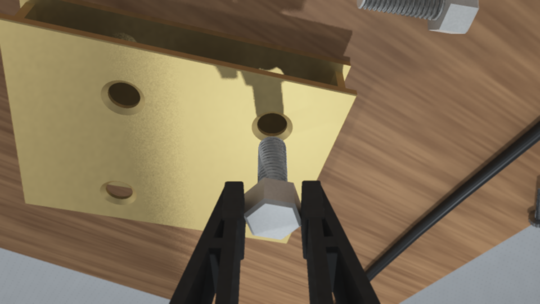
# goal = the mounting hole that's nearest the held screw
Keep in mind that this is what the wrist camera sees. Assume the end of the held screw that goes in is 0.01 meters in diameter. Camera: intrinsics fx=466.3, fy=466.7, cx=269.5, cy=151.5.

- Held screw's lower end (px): (272, 146)
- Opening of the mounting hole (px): (272, 127)
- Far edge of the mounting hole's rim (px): (272, 138)
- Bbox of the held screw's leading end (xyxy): [258, 135, 285, 157]
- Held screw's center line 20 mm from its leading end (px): (272, 184)
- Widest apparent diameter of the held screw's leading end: 27 px
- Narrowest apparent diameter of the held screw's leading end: 22 px
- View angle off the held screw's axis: 37 degrees
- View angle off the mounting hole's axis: 40 degrees
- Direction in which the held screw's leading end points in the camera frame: [0.00, -0.61, 0.79]
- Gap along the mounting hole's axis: 10.2 mm
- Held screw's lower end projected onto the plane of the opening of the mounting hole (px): (272, 128)
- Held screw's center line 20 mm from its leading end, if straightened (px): (272, 189)
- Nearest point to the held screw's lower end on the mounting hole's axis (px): (272, 146)

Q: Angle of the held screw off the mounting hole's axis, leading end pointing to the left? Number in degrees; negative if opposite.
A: 0

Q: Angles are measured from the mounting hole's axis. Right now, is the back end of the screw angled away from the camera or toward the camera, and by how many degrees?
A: Toward the camera, 6 degrees
